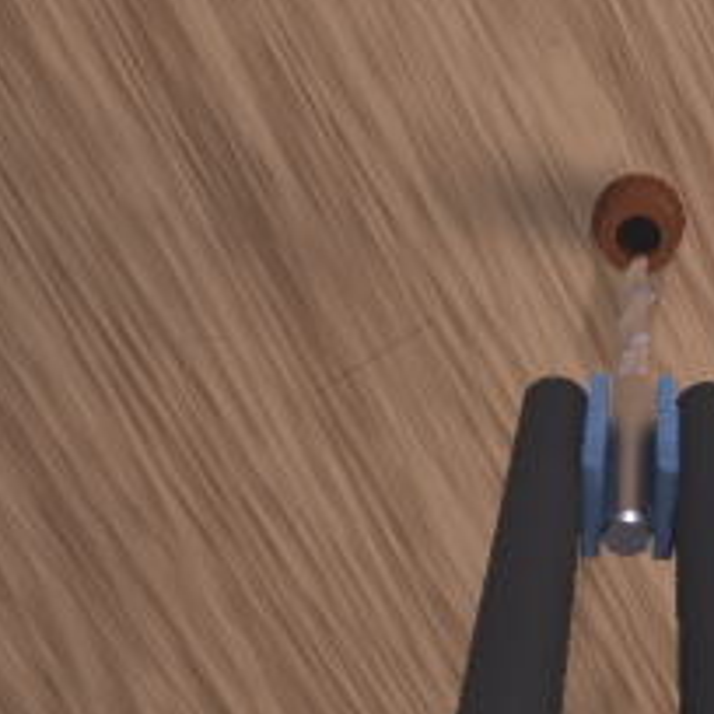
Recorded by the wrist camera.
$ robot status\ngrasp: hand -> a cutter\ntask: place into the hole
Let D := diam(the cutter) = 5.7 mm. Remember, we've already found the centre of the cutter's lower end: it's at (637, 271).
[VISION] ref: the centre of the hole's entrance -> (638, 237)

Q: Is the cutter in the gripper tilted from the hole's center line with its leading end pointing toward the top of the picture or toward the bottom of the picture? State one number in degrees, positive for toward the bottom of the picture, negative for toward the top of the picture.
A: -13
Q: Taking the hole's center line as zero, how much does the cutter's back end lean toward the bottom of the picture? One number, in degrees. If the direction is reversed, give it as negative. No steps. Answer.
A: 13
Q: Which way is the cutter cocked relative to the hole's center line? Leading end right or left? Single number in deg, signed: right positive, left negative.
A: 1
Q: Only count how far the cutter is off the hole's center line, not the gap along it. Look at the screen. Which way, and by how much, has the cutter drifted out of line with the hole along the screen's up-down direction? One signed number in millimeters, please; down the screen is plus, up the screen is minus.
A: +4 mm
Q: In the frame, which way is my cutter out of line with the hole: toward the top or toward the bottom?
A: bottom
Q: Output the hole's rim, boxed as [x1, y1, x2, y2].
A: [615, 215, 661, 260]
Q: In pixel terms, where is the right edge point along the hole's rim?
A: (661, 237)
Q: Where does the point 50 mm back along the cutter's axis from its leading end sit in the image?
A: (630, 455)
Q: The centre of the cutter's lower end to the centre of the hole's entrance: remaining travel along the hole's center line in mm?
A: Hard to tell when looking along the axis: roughly 6 to 24 mm. A look from the side would help.
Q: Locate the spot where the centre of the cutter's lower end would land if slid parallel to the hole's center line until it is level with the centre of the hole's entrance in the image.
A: (637, 260)
